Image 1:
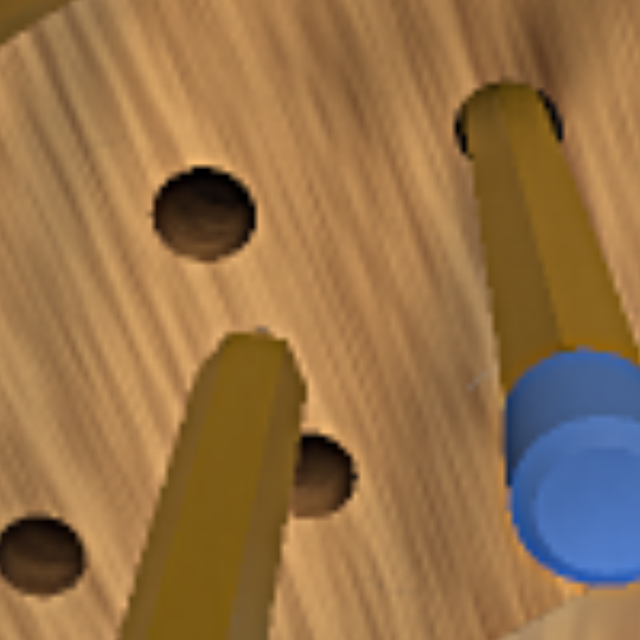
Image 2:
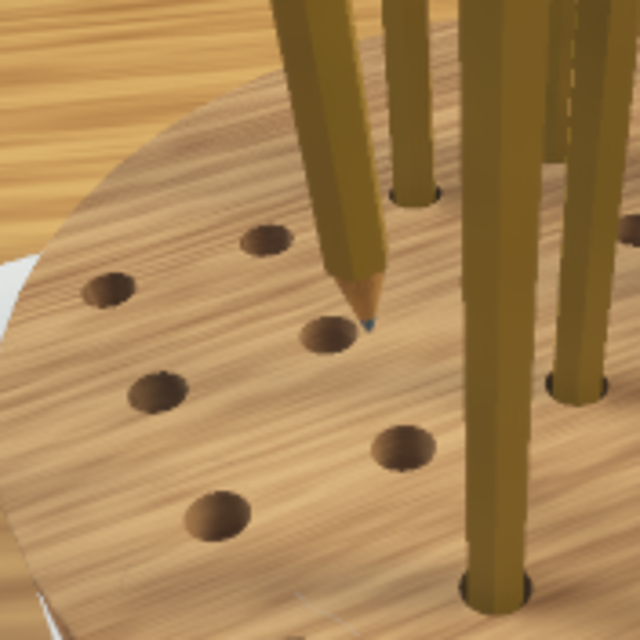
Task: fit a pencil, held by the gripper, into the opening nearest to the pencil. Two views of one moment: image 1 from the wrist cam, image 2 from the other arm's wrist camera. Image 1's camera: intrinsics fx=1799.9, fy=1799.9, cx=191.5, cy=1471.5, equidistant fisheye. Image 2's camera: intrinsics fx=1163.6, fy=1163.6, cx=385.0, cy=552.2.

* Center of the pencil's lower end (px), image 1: (263, 331)
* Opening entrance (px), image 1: (204, 214)
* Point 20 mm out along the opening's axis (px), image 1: (178, 268)
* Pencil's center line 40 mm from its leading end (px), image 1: (209, 564)
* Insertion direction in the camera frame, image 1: [0.11, -0.79, 0.60]
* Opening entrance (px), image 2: (403, 448)
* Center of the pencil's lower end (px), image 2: (369, 331)
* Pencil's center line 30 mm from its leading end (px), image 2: (327, 91)
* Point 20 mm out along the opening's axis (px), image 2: (395, 335)
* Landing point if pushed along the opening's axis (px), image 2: (384, 487)
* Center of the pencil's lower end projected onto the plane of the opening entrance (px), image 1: (285, 249)
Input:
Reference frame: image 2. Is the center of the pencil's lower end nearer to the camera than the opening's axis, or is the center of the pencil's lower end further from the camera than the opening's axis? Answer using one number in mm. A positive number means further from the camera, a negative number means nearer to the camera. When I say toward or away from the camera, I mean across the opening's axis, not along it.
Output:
-7.1
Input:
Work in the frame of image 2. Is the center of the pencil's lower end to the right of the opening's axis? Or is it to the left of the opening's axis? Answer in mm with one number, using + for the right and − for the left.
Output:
-3.1
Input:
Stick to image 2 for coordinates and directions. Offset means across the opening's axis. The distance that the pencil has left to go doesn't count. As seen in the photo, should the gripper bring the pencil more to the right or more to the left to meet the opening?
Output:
It should bring it more to the right.
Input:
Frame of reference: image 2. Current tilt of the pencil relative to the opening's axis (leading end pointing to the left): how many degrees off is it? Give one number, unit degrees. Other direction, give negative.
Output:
-4
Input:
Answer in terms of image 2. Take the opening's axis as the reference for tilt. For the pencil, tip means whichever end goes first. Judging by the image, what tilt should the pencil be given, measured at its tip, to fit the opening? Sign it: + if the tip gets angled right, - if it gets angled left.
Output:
-4°
